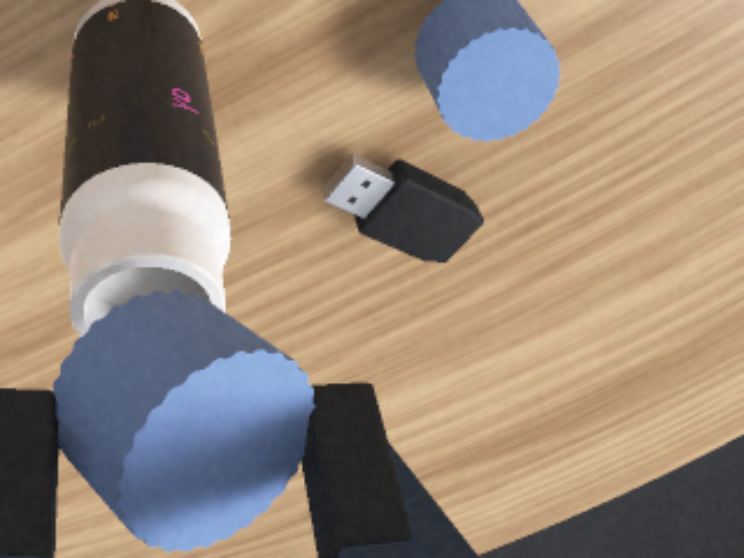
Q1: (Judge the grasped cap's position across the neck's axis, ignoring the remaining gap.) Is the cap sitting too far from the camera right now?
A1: No
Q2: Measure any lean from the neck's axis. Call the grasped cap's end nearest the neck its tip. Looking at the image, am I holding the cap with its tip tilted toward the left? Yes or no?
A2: Yes
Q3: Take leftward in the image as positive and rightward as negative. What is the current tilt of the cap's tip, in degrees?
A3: 30°
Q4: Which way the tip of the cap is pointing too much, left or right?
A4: It points too much to the left.
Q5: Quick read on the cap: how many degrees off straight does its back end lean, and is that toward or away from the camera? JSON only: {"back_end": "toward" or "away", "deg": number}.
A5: {"back_end": "toward", "deg": 18}
